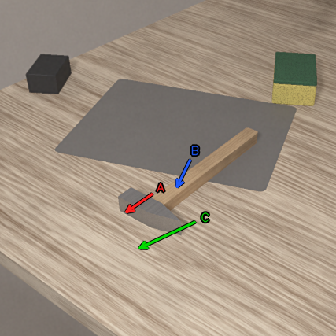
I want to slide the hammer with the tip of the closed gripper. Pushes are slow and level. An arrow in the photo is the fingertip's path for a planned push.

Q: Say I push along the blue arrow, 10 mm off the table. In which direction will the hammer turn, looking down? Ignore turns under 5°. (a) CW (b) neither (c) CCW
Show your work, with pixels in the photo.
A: The push goes from (189, 160) to (177, 186).
In the photo, it goes mostly down.
The center of mass is at (156, 204).
The push's line passes right of the center of mass.
Pushing down, right of the center of mass, turns it clockwise.
Answer: a
